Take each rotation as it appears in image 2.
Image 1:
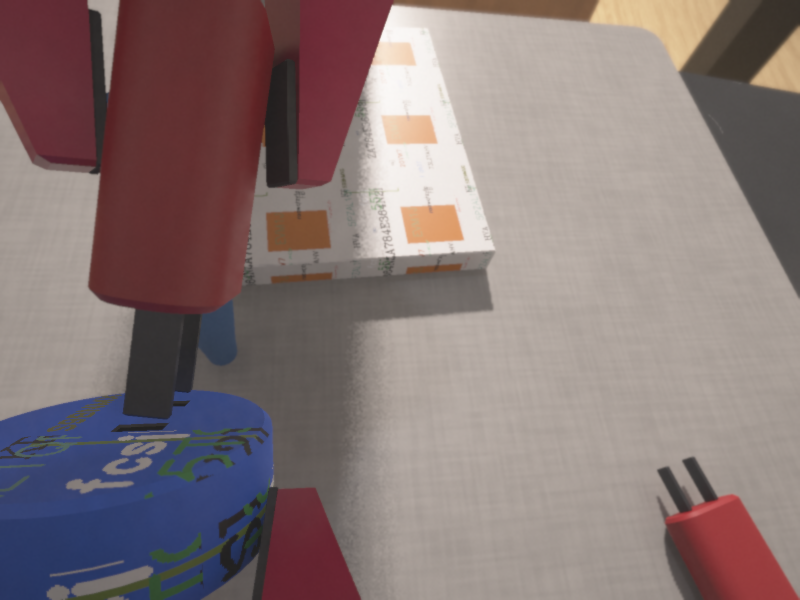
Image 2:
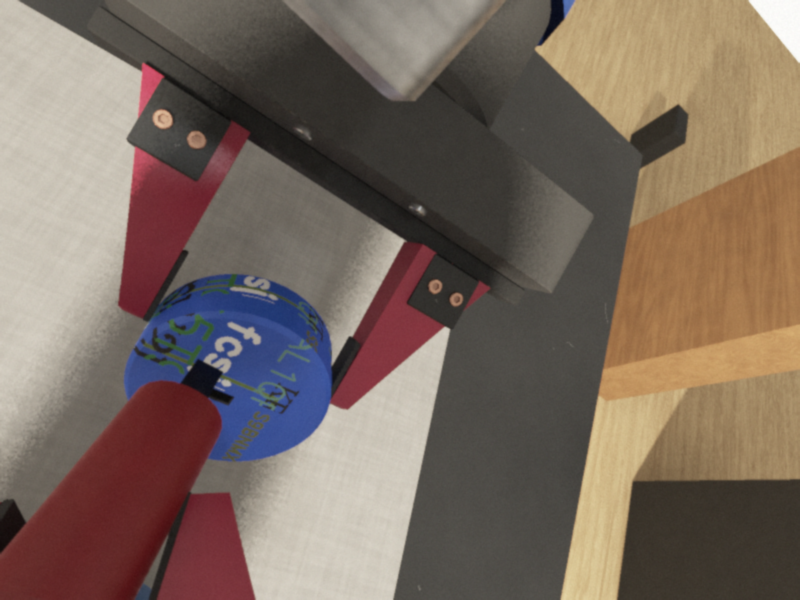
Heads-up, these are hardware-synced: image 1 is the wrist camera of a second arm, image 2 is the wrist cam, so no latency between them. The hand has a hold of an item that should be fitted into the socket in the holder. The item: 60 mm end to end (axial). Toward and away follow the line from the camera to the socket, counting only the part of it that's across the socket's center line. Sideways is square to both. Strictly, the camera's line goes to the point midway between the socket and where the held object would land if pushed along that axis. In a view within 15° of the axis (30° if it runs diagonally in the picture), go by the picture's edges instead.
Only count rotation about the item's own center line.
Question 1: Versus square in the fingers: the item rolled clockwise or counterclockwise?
clockwise
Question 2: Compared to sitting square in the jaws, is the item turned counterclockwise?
no
